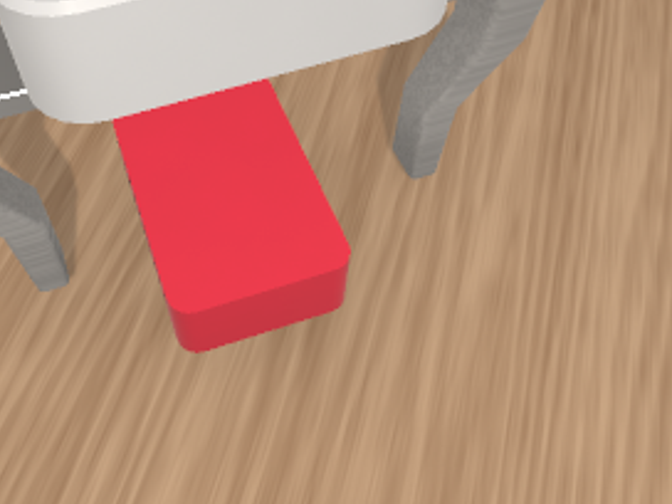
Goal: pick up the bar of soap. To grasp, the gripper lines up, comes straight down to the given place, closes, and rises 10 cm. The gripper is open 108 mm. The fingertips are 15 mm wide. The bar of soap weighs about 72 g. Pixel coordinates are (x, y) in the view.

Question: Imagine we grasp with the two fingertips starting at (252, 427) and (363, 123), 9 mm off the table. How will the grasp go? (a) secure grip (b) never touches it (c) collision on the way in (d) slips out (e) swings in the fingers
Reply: d
